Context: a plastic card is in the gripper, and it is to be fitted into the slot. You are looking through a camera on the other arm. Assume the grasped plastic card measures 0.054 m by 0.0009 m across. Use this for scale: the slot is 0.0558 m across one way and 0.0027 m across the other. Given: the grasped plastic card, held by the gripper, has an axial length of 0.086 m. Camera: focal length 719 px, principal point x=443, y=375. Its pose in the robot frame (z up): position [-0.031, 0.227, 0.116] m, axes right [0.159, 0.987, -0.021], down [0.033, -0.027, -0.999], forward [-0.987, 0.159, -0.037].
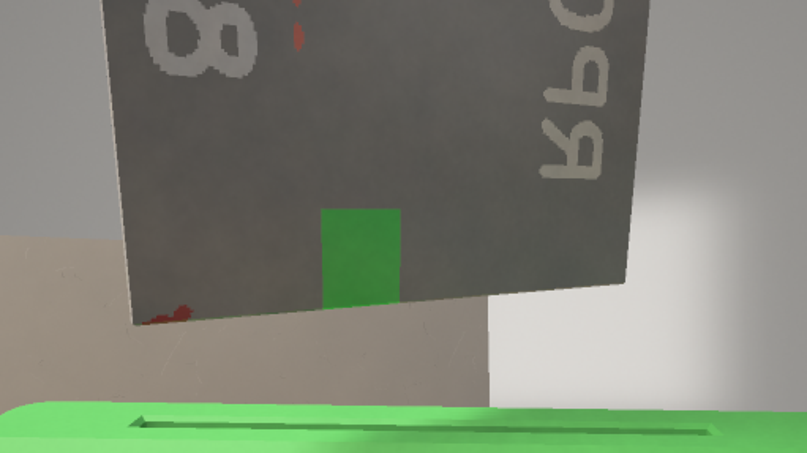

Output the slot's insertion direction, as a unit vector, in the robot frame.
[-0.23, 0.00, -0.97]

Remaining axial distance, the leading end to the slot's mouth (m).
0.0117 m

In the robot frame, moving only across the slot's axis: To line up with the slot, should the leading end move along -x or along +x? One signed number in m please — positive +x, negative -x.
0.0034

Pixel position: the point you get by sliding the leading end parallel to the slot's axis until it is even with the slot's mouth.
x=425, y=413

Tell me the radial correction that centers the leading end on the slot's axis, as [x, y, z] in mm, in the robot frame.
[3.4, -0.4, -0.8]

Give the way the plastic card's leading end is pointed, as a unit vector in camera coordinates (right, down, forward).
[-0.02, 0.96, 0.27]

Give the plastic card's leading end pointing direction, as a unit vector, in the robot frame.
[-0.23, 0.00, -0.97]

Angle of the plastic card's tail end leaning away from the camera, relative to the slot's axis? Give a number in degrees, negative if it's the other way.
0

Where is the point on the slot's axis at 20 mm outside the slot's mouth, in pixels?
x=428, y=214

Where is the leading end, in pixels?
x=426, y=300

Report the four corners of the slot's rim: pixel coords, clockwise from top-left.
x=133, y=425, x=145, y=416, x=707, y=424, x=717, y=433

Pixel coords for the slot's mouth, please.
x=426, y=425

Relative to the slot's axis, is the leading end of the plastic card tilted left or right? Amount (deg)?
0°

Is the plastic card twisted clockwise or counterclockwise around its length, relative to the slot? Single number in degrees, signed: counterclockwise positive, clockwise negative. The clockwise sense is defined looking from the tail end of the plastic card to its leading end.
33

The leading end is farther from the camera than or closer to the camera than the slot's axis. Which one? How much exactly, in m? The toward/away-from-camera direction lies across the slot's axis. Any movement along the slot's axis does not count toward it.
farther, 0.0035 m

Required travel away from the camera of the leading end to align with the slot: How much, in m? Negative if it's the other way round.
-0.0035

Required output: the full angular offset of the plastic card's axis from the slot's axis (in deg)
0°
